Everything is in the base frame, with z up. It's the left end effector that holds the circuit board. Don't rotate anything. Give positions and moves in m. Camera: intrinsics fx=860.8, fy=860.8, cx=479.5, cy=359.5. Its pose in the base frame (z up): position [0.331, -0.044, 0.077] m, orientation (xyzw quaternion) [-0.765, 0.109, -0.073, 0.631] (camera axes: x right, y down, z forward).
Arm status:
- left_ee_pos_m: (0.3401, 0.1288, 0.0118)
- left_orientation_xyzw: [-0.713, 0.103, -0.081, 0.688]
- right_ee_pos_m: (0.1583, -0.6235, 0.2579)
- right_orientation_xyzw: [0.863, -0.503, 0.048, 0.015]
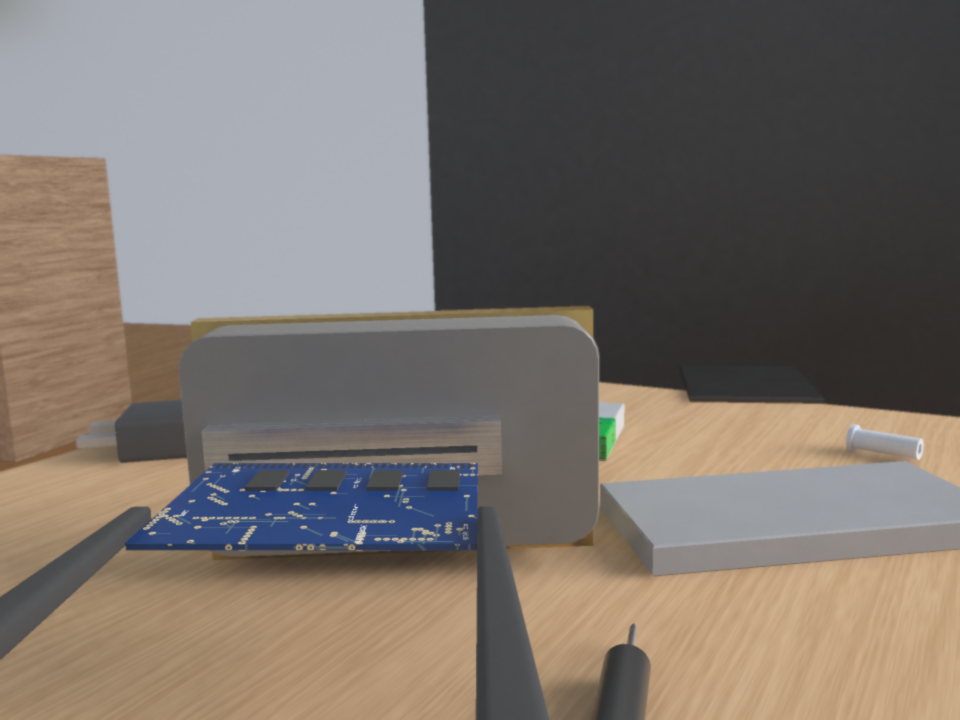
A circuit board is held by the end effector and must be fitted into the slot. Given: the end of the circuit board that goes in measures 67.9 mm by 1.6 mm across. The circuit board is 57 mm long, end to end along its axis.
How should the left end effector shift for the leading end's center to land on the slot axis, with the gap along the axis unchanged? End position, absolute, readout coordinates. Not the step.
(0.3402, 0.1288, 0.0106)
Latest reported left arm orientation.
[-0.713, 0.103, -0.081, 0.688]
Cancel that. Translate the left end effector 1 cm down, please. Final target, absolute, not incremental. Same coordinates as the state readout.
(0.3401, 0.1288, 0.0018)
